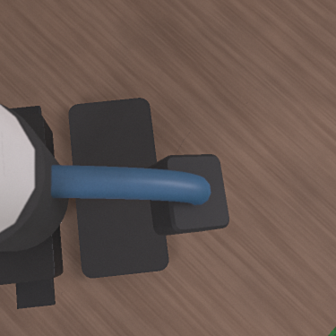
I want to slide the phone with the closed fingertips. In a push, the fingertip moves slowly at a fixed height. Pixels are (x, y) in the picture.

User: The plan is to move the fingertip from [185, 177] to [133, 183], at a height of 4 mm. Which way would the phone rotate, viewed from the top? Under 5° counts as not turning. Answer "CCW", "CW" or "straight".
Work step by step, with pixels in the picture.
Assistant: In the picture, it goes mostly left.
The center of mass is at [117, 185].
The push's line passes through the center of mass.
Pushing left, through the center of mass, slides it with almost no turn.
Answer: straight
